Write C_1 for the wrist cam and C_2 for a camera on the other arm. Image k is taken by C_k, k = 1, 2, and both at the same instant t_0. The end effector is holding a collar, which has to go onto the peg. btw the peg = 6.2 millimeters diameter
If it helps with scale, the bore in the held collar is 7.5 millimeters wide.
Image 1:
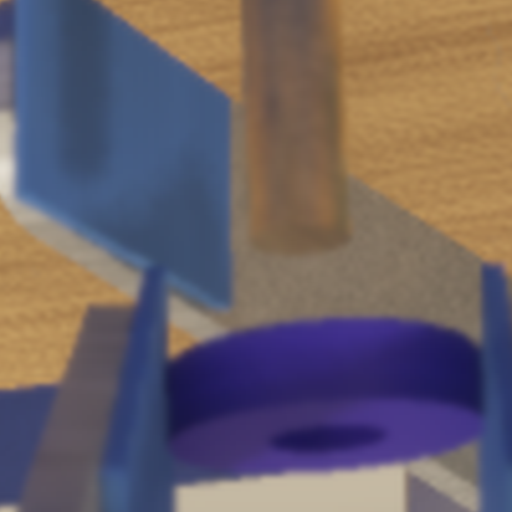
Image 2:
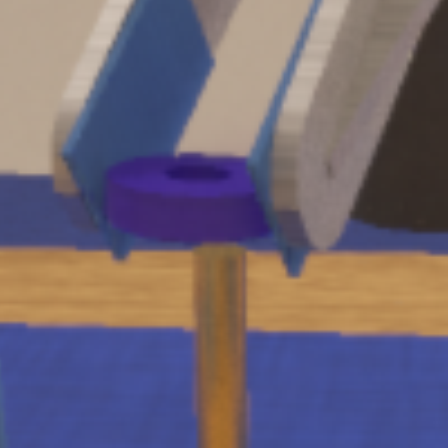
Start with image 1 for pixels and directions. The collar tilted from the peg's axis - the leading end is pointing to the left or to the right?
Left
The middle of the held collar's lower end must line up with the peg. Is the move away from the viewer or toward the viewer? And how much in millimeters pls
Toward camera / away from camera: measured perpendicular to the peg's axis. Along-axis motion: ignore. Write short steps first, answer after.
Image 1: leading end at (322, 359), peg at (299, 240)
Image 2: leading end at (198, 219), peg at (219, 250)
Let g be the gap along the axis, d the offset away from image 1's camera, and s the offset to the right in image 1
s ≈ 1.1 mm
In image 1 it looks 7.5 mm out along the axis: 0.96 g + 0.29 d = 7.5
In image 2 it looks 3.4 mm out along the axis: 0.96 g - 0.24 d - 0.12 s = 3.4
Solving: g = 5.6 mm, d = 7.5 mm
=> Toward, 7.5 mm
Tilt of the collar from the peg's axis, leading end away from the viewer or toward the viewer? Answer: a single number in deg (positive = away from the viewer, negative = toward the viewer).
0
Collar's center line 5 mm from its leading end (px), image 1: (327, 437)
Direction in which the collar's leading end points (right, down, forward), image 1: [-0.08, -0.96, 0.26]
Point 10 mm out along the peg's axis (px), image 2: (217, 164)
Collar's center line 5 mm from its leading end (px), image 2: (198, 174)
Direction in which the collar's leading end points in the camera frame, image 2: [-0.04, 0.93, 0.36]
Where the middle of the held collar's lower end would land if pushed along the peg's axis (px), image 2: (199, 268)
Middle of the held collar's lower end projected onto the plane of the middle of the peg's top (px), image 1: (318, 274)
